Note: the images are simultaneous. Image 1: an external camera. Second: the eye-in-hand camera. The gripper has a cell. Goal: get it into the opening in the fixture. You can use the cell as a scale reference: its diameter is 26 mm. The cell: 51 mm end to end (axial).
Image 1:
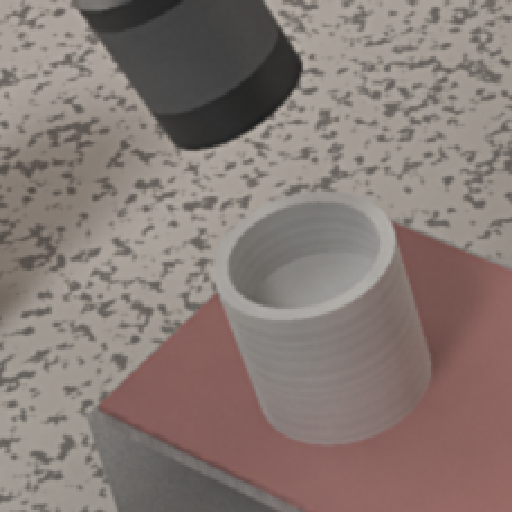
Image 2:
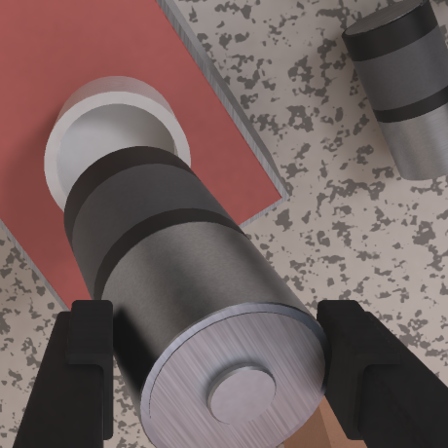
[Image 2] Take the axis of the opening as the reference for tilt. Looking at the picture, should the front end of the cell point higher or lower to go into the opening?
lower

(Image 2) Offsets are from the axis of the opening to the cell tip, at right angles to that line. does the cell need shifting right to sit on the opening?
no

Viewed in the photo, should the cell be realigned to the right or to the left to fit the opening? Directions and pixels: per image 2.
Left

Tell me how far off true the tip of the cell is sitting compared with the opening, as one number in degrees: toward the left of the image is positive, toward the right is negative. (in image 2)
14°

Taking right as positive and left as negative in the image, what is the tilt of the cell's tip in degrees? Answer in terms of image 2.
-14°
